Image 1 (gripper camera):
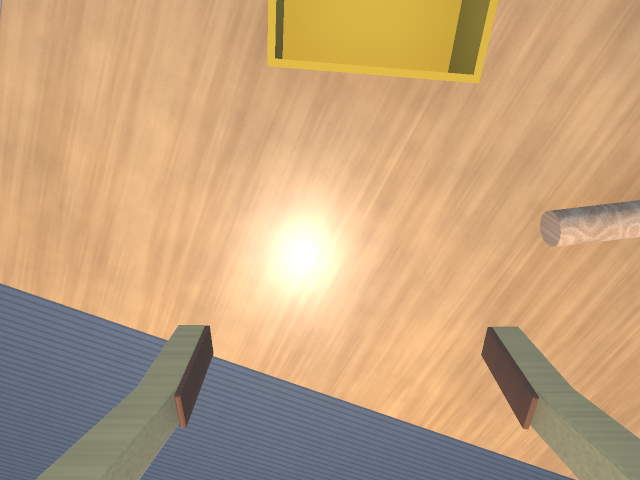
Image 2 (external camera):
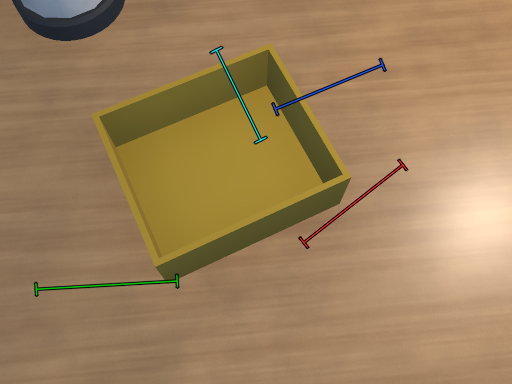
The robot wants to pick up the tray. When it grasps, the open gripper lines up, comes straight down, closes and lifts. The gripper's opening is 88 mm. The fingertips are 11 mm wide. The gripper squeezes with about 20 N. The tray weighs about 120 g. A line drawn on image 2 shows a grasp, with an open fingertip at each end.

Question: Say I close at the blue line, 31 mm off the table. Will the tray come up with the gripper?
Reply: Yes.
